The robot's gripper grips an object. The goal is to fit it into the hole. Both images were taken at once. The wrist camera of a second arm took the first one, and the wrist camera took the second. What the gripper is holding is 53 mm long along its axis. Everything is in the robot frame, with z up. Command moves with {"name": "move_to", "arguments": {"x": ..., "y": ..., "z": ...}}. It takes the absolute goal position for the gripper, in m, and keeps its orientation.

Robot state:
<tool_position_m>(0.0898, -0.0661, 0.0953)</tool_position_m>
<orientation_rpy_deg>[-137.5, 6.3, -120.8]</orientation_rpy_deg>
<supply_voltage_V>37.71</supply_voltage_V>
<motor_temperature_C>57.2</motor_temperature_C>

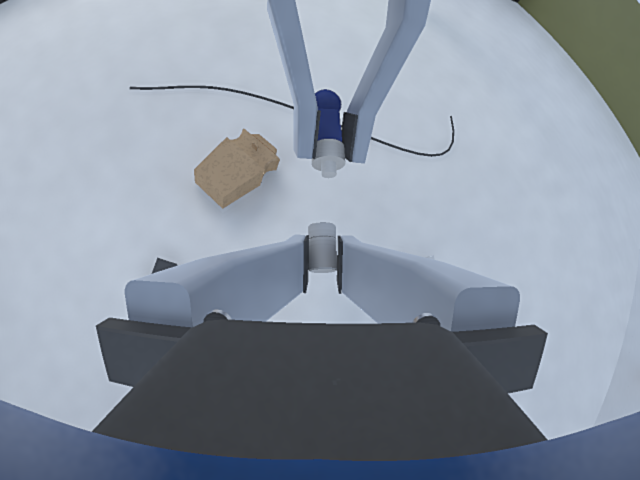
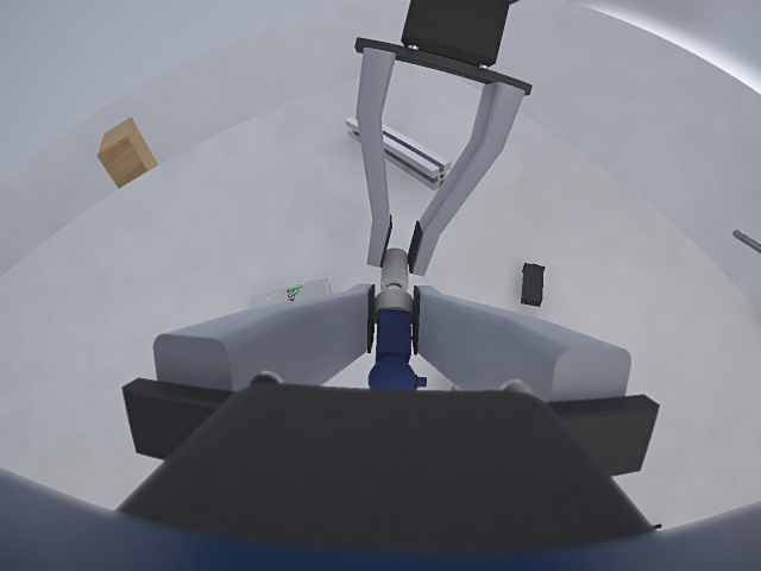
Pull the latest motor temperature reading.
57.2 C

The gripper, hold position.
{"name": "move_to", "arguments": {"x": 0.0898, "y": -0.0661, "z": 0.0953}}
